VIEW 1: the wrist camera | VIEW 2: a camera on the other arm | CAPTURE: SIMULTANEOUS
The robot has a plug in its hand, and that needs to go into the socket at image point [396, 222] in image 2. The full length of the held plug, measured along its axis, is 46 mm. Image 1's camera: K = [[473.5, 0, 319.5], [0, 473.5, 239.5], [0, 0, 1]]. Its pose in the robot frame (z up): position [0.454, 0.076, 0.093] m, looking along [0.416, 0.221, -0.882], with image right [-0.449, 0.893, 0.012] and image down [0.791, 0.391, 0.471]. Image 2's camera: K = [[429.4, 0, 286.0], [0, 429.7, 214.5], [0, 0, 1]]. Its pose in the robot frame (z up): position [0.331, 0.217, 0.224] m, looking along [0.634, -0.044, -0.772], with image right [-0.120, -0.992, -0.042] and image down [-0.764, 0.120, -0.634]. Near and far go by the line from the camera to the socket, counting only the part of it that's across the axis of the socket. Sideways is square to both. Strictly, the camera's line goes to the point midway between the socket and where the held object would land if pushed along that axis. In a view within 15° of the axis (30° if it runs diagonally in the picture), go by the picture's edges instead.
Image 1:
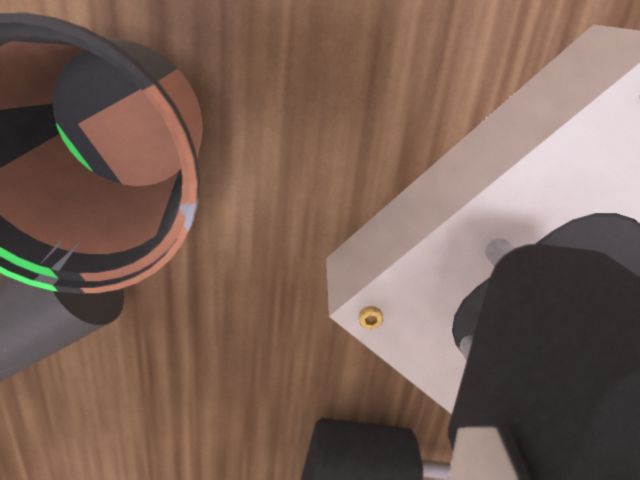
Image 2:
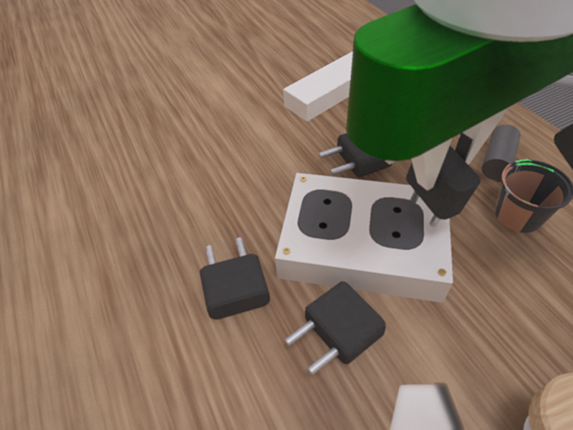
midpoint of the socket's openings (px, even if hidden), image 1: (561, 310)
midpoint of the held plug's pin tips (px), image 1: (483, 298)
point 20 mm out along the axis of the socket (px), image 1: (622, 390)
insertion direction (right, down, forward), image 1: [-0.01, -0.47, 0.88]
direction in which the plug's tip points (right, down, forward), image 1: [-0.01, -0.36, 0.93]
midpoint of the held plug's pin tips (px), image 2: (422, 212)
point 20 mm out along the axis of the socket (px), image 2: (402, 199)
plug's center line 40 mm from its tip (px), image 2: (445, 168)
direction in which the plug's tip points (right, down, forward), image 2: [-0.03, 0.55, 0.83]
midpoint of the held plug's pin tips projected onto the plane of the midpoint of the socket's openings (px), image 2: (422, 214)
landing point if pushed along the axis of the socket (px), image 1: (479, 290)

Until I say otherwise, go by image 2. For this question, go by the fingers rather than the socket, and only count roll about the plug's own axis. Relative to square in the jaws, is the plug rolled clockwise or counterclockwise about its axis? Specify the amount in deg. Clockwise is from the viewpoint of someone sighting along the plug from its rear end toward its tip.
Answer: clockwise, 7°

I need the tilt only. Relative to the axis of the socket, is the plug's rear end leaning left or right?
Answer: right

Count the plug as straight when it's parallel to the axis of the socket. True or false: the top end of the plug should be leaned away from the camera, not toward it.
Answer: True

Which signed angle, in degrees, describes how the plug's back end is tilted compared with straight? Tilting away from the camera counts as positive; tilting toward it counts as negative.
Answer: -4°

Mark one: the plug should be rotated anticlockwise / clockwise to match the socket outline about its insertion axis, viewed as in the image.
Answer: clockwise

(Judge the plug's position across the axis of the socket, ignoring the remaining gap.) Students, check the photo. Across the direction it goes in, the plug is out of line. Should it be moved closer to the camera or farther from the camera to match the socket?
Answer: Closer

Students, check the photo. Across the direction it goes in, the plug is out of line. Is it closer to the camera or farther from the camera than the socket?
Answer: Farther
